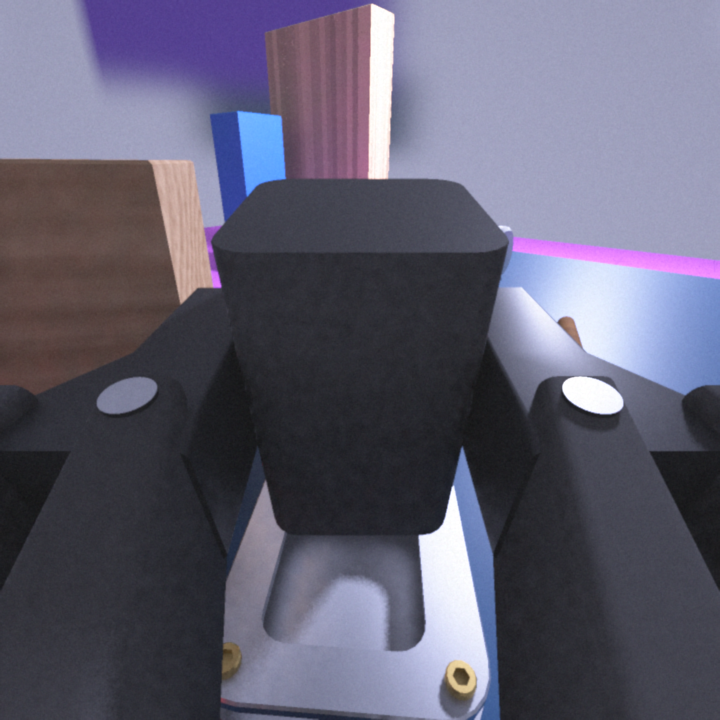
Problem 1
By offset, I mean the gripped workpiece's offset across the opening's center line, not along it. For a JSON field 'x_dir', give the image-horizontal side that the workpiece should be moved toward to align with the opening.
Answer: left
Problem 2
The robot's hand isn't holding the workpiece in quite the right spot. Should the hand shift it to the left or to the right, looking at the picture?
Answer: It should shift it to the left.
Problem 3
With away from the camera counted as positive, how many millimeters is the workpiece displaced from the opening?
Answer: 3.7 mm
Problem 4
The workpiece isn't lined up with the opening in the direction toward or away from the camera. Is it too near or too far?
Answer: Too far
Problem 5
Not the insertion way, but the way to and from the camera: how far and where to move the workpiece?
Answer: 3.7 mm closer to the camera
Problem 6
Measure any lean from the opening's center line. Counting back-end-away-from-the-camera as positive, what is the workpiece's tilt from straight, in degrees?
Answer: -10 degrees
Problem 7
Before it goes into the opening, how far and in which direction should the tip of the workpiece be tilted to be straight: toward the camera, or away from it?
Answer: 10° toward the camera
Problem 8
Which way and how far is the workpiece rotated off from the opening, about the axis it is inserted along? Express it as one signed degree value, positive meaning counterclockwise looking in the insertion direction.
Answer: +4°
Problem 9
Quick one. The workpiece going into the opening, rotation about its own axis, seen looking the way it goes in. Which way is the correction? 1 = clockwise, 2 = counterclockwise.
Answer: 1
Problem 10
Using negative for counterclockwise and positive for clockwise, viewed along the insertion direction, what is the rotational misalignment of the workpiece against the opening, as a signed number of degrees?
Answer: -4°
